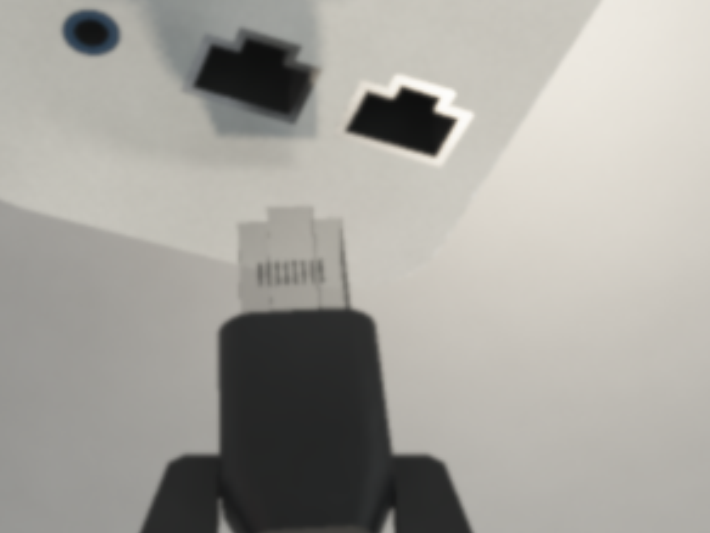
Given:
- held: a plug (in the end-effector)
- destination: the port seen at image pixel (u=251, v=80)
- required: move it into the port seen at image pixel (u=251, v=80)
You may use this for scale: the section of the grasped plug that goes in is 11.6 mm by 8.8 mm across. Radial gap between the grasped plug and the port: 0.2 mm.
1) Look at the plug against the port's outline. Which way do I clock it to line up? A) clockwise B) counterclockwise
A

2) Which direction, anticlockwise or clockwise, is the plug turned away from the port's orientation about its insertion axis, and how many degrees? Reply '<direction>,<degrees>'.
anticlockwise,21.1

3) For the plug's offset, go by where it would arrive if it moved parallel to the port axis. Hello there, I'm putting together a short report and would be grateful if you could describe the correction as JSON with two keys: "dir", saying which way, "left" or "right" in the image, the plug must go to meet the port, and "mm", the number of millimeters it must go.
{"dir": "left", "mm": 4.9}

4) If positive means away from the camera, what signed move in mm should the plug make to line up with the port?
-13.3 mm

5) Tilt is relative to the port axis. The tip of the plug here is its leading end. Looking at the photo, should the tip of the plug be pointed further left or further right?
It should be pointed further right.
